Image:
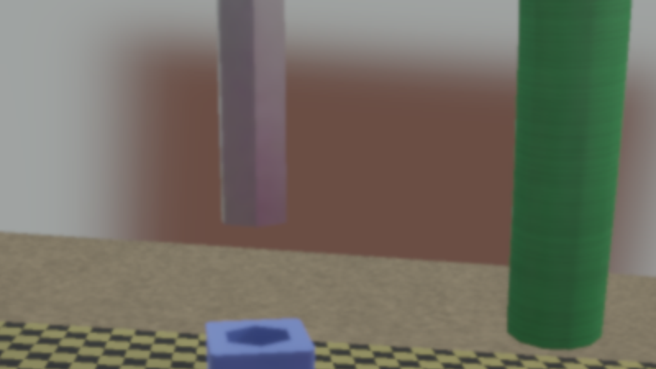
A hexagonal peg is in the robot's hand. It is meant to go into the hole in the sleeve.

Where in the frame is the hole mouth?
(257, 335)

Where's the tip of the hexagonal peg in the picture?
(253, 220)

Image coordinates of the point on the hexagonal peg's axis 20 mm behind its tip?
(251, 62)

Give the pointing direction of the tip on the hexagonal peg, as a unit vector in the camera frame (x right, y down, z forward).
[0.01, 0.96, 0.27]

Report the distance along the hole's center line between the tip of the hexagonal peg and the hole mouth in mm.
14.3 mm

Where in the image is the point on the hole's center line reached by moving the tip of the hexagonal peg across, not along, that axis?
(256, 227)

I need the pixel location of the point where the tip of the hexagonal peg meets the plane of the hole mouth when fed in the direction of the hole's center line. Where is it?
(255, 325)

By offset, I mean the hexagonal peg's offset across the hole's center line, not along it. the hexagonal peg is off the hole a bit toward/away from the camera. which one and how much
away, 4.8 mm

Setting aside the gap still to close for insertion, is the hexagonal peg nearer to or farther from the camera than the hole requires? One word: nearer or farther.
farther

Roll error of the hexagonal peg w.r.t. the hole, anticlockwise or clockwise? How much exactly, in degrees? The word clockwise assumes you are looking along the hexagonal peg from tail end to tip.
0 degrees

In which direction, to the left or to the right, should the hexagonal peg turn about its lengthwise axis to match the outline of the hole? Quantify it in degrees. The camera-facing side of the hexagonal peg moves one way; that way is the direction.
0 degrees
